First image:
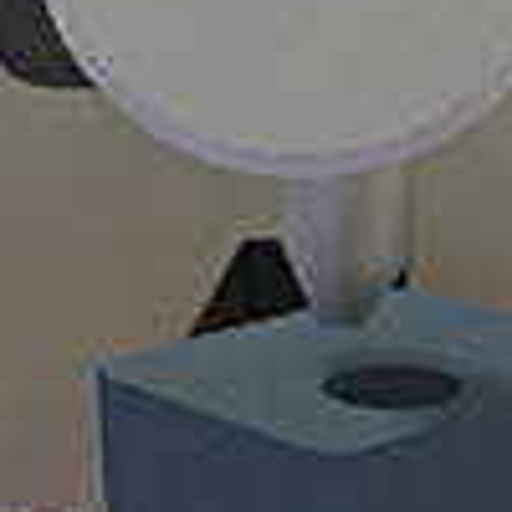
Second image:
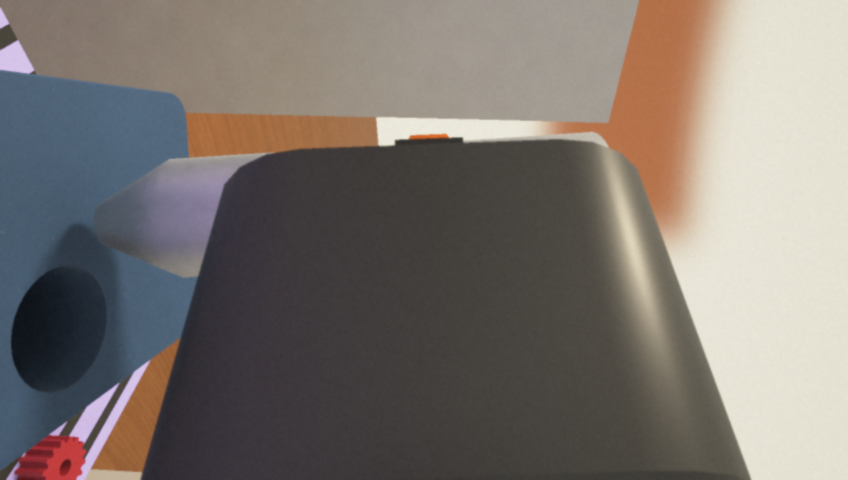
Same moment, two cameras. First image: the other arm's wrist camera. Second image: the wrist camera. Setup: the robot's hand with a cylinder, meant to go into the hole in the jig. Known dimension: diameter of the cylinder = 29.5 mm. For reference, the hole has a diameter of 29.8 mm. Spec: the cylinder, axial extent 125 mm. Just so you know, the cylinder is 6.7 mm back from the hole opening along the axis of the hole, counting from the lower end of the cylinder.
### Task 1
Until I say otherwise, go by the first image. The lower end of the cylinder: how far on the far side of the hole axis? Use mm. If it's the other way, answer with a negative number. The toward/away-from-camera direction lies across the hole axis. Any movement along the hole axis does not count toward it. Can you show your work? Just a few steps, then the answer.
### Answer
The first image: tip at [341, 325], hole at [392, 386]
The second image: tip at [104, 224], hole at [64, 327]
Let g be the gap along the axis, d the offset away from the first image's camera, and s the offset to the right in the first image
s ≈ -10.8 mm
In the first image it looks 13.2 mm out along the axis: 0.95 g + 0.3 d + 0.01 s = 13.2
In the second image it looks -25.2 mm across the axis (down is positive): -0.93 d + 0.37 s = -25.2
Solving: g = 6.8 mm, d = 22.8 mm
So: 22.8
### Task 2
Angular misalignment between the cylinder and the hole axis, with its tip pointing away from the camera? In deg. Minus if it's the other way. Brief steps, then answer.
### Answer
If it were straight, the cylinder would be seen about 75° from end-on
It's seen about 86° from end-on
Its rear end leans 86 - 75 = 11° away from the camera, so its tip points toward the camera
So: -11
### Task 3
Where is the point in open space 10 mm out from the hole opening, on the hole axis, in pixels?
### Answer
[392, 339]
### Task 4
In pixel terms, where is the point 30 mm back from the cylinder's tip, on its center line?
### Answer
[352, 188]
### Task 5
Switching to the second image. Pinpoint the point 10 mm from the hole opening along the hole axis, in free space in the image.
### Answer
[105, 329]
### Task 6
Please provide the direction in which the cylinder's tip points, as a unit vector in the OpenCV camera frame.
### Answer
[-0.99, 0.09, -0.13]
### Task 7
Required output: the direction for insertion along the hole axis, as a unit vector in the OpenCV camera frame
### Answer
[-1.00, -0.04, 0.05]
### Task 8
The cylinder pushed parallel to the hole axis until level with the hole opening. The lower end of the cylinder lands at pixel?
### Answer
[78, 223]
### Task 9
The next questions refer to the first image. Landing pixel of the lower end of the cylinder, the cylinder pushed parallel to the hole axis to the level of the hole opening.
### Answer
[341, 355]
